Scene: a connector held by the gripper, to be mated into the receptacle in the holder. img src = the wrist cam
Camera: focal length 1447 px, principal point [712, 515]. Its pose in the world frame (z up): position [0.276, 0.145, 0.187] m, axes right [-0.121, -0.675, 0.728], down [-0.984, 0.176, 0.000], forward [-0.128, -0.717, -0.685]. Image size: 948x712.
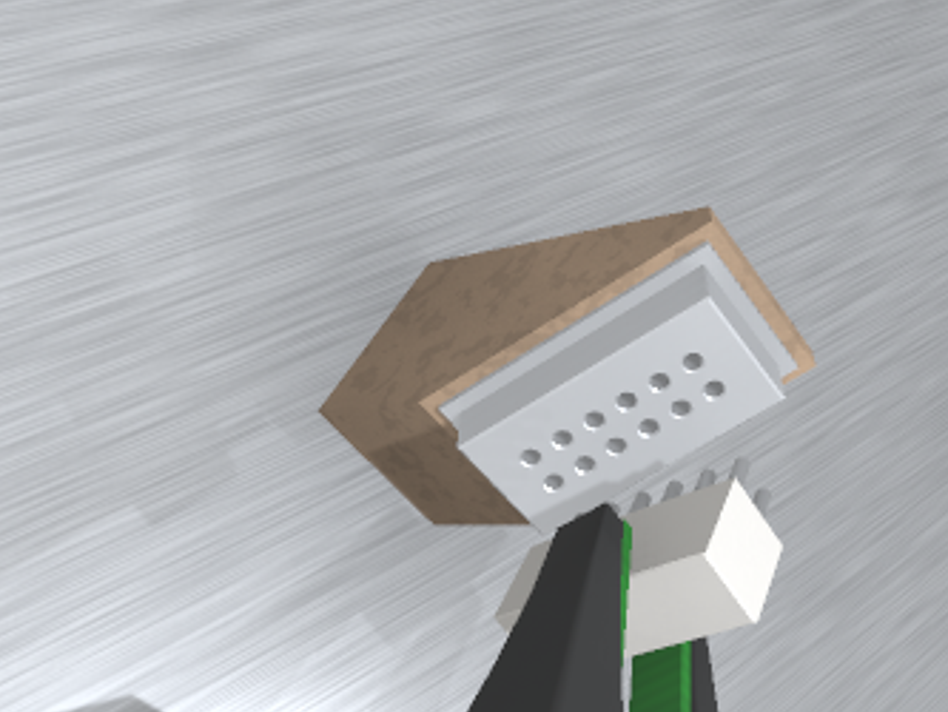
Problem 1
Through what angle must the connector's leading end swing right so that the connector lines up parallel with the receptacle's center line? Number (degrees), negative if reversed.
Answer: -20
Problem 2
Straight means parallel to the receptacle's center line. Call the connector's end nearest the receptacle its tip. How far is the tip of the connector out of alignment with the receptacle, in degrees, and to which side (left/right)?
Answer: 20 degrees, right
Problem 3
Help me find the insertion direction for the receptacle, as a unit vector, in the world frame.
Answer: [0.52, -0.61, -0.60]
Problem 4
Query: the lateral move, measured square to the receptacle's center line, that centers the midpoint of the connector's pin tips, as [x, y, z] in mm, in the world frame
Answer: [5.3, 5.9, -1.3]
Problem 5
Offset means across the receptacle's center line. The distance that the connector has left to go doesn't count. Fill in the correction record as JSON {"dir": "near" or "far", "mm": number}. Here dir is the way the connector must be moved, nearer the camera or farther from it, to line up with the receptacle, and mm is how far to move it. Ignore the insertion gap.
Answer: {"dir": "near", "mm": 6.0}
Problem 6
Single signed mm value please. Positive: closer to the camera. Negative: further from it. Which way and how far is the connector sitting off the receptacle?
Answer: -6.0
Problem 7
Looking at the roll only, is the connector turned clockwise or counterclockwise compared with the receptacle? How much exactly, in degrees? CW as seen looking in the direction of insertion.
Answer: 0°
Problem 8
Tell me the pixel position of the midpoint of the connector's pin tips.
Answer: [670, 506]
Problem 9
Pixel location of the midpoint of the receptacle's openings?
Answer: [621, 424]
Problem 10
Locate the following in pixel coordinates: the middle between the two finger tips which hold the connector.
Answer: [633, 574]
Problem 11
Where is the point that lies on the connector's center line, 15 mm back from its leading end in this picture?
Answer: [635, 585]
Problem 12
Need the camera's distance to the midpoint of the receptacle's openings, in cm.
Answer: 18.9 cm
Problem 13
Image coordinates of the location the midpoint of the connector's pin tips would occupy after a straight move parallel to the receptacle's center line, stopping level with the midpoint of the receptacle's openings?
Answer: [665, 458]
